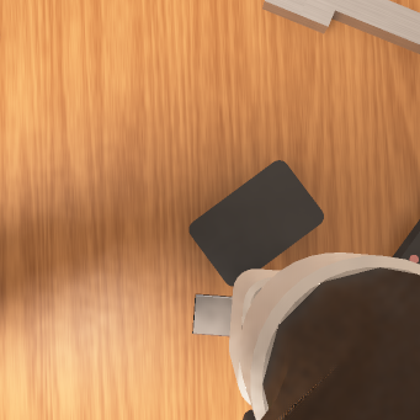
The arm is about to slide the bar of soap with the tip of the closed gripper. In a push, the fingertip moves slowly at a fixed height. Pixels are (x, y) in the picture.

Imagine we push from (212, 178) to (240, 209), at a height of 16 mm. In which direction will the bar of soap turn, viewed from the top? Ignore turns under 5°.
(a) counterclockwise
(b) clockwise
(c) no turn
c
